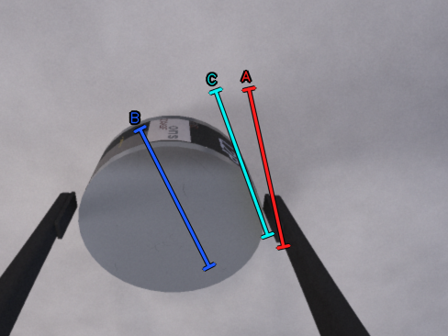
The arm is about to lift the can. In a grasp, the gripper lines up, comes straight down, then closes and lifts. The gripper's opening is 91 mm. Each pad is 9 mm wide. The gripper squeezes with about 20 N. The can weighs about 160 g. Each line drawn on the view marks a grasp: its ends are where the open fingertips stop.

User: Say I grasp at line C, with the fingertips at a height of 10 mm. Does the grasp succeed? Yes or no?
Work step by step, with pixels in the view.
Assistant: Open fingertips: (215, 91) and (267, 235)
Way in: clear.
The fingers overlap it by 25 mm from their tips.
They only catch its edge, so the first finger pushes it aside.
Answer: No
